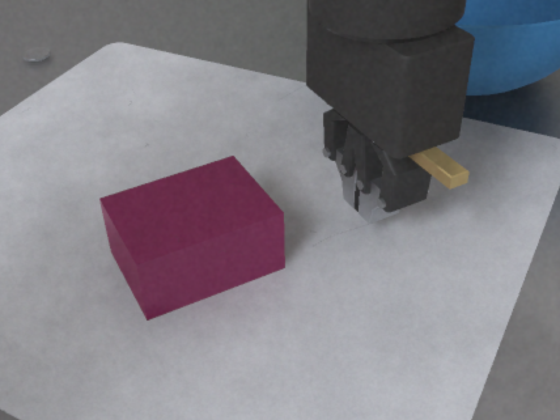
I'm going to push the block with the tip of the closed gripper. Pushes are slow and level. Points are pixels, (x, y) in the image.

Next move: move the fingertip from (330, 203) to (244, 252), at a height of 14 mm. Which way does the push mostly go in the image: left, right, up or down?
left

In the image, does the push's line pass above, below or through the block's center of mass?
Below it

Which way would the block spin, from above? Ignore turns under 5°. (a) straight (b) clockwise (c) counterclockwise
b
